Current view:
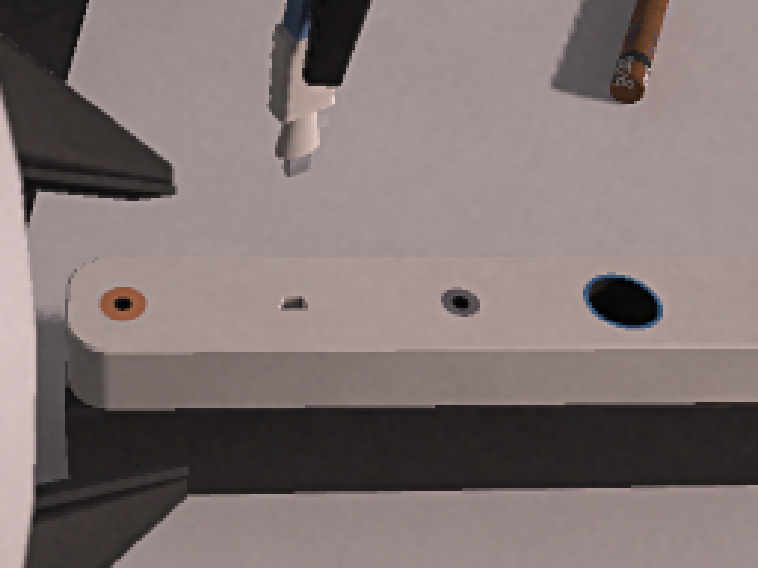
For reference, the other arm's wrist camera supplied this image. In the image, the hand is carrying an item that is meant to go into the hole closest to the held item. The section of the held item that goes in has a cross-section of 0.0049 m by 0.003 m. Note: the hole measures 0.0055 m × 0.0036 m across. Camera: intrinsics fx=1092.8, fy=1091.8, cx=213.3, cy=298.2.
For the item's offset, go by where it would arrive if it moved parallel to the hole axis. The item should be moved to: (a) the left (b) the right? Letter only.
b
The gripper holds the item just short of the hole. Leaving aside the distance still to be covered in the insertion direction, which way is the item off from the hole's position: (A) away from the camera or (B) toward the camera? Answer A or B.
A
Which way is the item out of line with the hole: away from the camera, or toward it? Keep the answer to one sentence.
It is out of line away from the camera.
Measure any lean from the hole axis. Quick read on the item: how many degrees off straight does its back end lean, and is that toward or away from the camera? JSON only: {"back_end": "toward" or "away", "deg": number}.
{"back_end": "toward", "deg": 10}
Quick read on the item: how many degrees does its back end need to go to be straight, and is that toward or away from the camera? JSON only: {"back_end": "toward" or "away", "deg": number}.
{"back_end": "away", "deg": 10}
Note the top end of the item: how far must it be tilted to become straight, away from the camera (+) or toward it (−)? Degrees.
10°
